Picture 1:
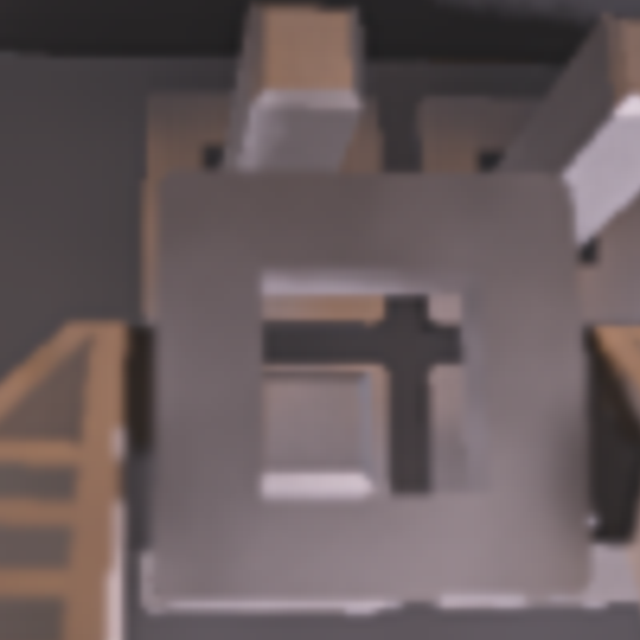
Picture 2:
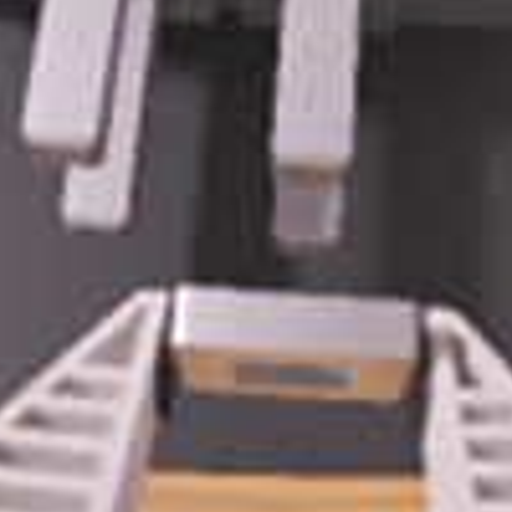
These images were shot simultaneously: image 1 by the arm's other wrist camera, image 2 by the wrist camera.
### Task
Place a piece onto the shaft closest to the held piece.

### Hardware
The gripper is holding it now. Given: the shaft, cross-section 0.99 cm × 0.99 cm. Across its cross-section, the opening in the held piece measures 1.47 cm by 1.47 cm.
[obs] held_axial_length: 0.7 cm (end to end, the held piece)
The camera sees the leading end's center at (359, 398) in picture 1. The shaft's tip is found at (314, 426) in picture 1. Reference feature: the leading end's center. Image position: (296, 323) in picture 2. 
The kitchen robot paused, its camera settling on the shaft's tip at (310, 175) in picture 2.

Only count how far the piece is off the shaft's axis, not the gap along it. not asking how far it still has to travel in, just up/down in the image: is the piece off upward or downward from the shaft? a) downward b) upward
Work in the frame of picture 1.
a

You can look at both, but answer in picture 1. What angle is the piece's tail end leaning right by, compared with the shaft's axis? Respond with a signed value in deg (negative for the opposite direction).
0

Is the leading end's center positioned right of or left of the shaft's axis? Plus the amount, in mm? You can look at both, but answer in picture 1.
right, 1 mm
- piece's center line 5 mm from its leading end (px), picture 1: (371, 385)
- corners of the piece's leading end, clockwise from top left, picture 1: (156, 198), (546, 203), (563, 598), (151, 603)
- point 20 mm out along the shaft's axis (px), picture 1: (348, 385)
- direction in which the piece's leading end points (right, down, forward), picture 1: [0.01, 0.30, 0.95]
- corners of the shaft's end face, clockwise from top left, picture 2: (282, 163), (340, 167), (337, 187), (281, 183)
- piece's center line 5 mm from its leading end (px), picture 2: (294, 362)
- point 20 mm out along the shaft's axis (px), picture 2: (301, 321)
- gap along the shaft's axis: 21 mm
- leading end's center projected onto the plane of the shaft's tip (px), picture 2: (305, 172)
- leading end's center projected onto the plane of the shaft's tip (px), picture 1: (323, 438)

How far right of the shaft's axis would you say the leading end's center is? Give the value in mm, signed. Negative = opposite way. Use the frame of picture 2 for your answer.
-1
